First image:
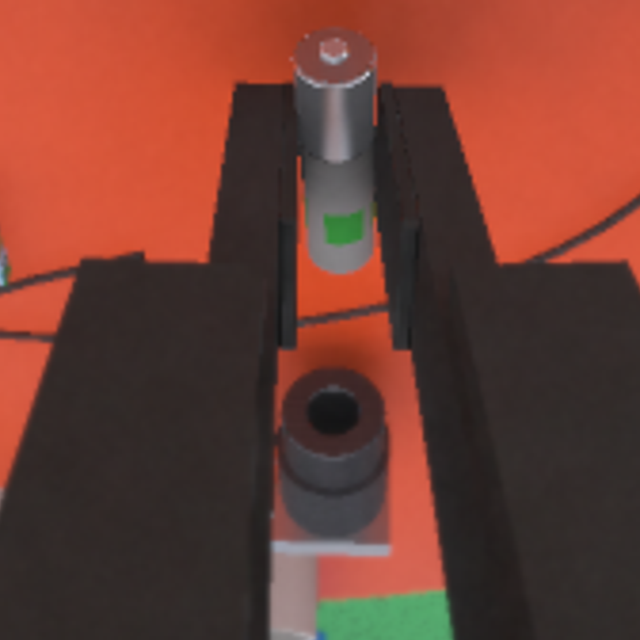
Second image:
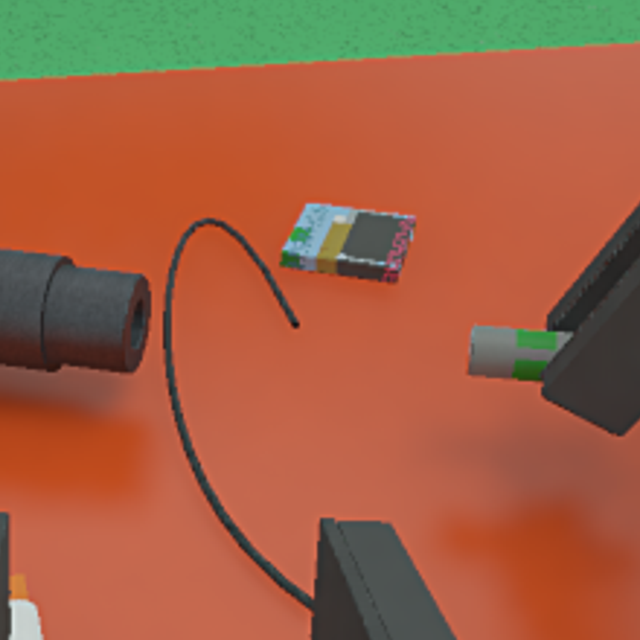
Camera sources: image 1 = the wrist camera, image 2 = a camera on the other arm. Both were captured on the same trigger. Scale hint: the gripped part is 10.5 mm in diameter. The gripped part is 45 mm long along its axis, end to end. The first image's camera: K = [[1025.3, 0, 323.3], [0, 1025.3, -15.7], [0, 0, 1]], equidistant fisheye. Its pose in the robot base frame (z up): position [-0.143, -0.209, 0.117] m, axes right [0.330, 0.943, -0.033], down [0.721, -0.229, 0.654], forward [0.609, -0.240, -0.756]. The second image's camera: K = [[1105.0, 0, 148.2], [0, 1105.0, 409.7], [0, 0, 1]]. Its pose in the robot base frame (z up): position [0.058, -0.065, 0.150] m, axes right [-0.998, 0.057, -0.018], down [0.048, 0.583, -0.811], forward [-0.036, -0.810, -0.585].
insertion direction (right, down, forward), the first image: [0.01, 0.76, 0.65]
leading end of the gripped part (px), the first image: (340, 246)
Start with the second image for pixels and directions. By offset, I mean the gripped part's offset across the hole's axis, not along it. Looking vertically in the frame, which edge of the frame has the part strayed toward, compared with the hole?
The top edge
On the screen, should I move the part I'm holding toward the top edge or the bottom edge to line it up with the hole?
bottom
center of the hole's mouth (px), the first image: (333, 411)
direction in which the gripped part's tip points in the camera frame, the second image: [-0.97, -0.10, 0.23]
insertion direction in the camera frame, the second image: [-0.96, -0.14, 0.23]
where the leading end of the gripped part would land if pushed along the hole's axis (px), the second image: (136, 308)
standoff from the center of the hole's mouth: 71 mm
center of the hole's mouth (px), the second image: (138, 324)
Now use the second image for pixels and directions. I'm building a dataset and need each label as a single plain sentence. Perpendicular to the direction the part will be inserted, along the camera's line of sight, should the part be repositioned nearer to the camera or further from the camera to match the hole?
It should be repositioned further from the camera.
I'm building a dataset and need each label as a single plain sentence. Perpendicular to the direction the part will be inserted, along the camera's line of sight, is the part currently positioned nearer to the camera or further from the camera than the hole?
It is positioned nearer to the camera.
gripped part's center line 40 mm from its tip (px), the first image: (335, 76)
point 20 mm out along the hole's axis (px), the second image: (225, 336)
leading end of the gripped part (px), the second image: (469, 350)
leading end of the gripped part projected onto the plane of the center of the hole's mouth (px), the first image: (338, 432)
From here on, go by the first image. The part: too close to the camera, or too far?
Too close
